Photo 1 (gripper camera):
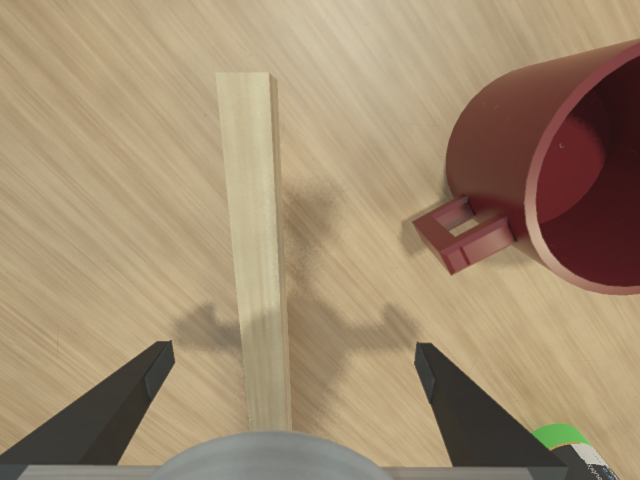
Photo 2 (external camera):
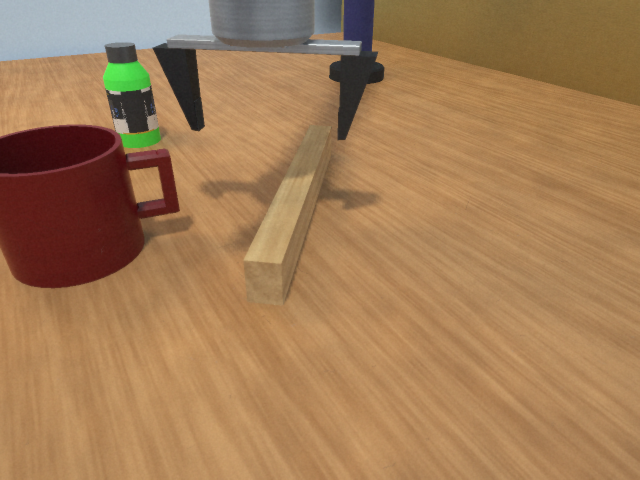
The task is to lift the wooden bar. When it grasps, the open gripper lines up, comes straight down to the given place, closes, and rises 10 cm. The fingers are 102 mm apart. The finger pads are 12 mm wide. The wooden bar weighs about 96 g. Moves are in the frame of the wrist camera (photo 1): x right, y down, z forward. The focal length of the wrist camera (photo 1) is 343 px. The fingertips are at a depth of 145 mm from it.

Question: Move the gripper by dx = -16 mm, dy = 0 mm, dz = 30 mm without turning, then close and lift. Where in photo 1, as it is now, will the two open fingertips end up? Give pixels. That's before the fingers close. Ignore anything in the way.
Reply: (167, 332) and (367, 333)

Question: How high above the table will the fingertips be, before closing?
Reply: 38 mm

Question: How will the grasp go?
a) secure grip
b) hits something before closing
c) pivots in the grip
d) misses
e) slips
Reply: d

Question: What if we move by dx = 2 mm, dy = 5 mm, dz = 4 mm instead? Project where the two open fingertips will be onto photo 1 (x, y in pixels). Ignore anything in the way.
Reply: (182, 361) and (417, 362)

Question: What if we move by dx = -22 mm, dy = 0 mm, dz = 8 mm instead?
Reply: (131, 345) and (360, 346)

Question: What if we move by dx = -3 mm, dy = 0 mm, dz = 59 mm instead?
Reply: (211, 318) and (382, 320)

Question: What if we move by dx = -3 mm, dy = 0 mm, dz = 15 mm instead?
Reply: (180, 340) and (399, 342)

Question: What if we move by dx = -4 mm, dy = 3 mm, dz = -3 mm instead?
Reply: (159, 360) and (406, 361)

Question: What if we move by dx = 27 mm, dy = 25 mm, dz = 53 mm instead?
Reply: (260, 365) and (436, 366)

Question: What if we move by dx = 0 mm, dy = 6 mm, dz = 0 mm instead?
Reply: (173, 366) and (415, 367)
